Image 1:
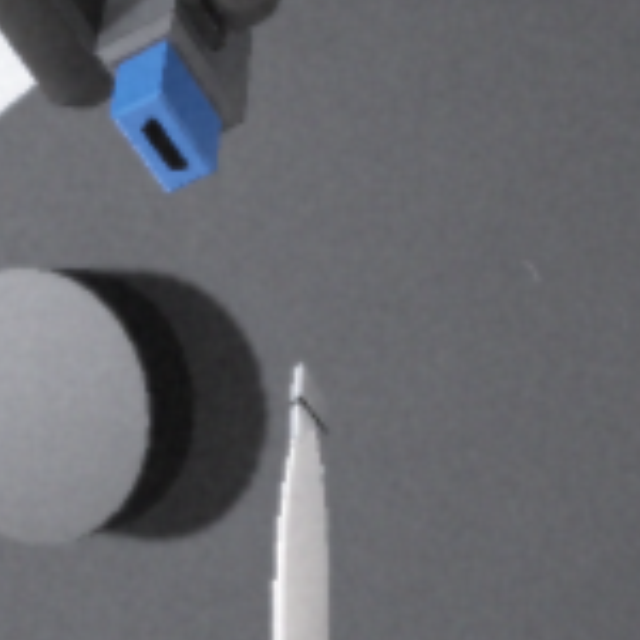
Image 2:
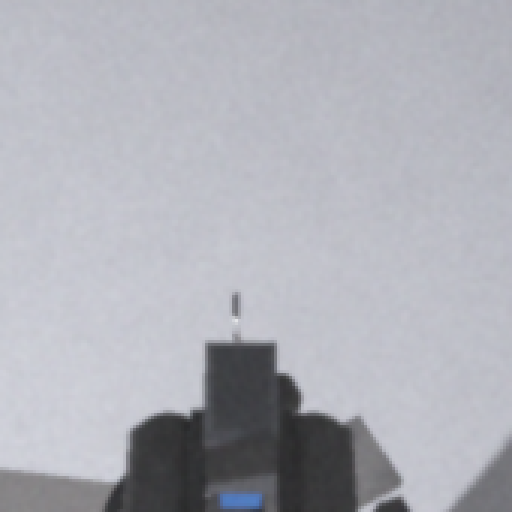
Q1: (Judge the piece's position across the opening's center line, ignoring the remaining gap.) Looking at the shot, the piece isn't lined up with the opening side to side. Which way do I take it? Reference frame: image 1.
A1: Left

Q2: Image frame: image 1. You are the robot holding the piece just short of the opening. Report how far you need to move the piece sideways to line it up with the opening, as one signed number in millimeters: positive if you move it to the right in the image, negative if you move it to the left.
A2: -14.3 mm

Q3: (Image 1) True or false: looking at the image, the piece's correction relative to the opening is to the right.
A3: False

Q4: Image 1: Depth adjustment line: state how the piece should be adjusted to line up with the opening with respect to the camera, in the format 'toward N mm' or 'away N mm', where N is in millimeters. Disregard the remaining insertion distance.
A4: toward 22.6 mm

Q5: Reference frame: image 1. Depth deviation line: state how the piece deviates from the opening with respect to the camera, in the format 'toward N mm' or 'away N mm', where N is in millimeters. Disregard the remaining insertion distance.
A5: away 22.6 mm
